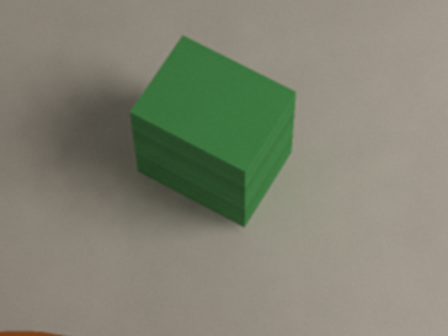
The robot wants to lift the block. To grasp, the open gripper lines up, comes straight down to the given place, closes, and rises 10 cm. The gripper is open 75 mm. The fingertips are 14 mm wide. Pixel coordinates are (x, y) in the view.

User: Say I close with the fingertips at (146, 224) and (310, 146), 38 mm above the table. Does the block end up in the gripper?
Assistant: No
